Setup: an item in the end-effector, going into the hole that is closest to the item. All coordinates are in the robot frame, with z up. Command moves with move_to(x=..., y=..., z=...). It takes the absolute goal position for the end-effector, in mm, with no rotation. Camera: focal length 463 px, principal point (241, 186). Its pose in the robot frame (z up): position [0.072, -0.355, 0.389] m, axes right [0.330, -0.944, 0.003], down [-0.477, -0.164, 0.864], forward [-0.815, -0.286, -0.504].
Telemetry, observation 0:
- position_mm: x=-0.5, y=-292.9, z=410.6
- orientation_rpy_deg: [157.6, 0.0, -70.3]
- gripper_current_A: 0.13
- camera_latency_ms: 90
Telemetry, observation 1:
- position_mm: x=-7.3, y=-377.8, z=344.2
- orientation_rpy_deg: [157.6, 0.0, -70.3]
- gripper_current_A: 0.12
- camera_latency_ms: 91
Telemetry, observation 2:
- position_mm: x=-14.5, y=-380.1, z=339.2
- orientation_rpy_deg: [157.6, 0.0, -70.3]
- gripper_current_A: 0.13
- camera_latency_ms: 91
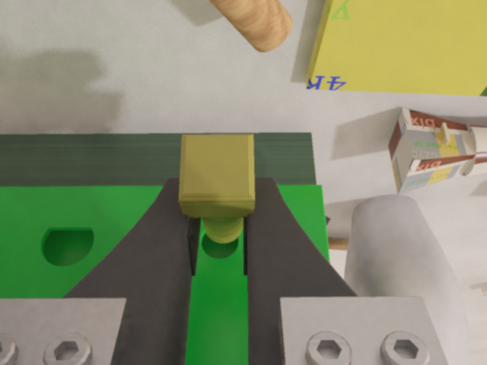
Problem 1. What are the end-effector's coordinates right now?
x=-14.5, y=-380.1, z=339.2
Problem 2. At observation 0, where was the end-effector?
x=-0.5, y=-292.9, z=410.6
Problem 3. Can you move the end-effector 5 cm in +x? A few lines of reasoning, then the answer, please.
Now at x=-14.5, y=-380.1, z=339.2
Move by x=50.0, y=0.0, z=0.0
x: -14.5 + 50.0 = 35.5
y: -380.1 + 0.0 = -380.1
z: 339.2 + 0.0 = 339.2
=> move_to(x=35.5, y=-380.1, z=339.2)
